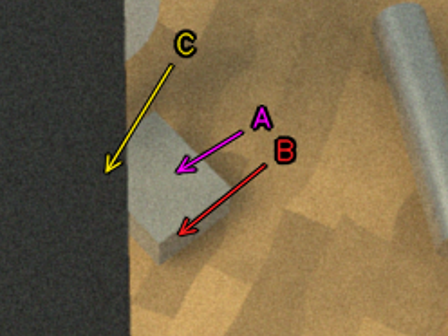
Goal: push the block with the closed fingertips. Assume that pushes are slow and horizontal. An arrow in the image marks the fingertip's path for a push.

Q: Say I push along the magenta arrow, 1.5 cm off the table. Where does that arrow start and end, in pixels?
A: From (241, 132) to (178, 171)

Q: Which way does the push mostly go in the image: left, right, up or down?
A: left

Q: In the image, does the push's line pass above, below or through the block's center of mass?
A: Through it

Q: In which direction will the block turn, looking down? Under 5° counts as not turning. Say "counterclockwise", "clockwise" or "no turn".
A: no turn
